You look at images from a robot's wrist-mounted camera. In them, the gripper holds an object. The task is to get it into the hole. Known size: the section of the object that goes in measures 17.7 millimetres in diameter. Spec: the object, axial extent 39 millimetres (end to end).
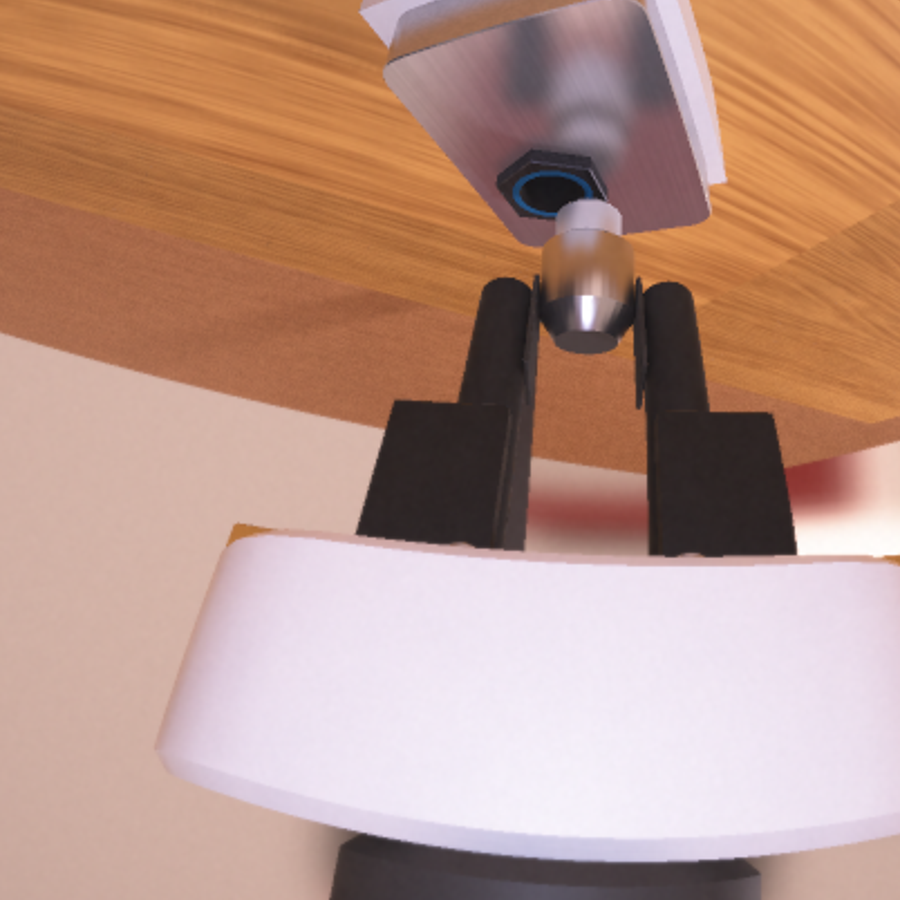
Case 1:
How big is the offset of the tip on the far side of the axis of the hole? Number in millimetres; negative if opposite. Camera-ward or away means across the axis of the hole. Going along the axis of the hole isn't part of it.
1.8
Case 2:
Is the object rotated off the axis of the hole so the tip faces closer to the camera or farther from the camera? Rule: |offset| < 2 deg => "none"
none
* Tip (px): [589, 210]
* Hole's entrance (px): [552, 194]
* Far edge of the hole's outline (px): [552, 212]
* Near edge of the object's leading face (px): [590, 197]
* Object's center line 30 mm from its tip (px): [587, 308]
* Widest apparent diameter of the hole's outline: 66 px
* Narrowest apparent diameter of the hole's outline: 37 px
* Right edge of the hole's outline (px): [585, 196]
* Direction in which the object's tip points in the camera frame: [0.08, -0.91, 0.41]
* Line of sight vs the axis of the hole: 55 deg
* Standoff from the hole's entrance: 3.5 mm
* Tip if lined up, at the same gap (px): [551, 205]
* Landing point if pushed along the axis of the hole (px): [589, 199]
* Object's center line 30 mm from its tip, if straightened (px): [587, 309]
